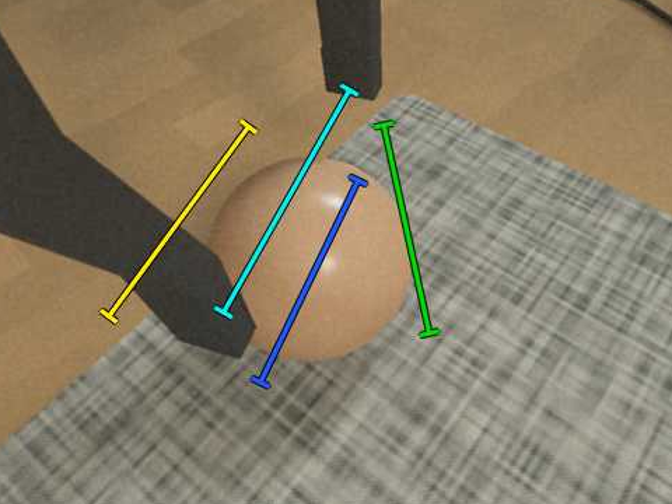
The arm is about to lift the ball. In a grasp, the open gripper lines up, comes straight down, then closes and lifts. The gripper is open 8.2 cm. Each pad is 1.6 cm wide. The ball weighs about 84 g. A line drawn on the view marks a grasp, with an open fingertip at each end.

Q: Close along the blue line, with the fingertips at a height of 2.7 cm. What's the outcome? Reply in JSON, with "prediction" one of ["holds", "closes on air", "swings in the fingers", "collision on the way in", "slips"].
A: {"prediction": "holds"}
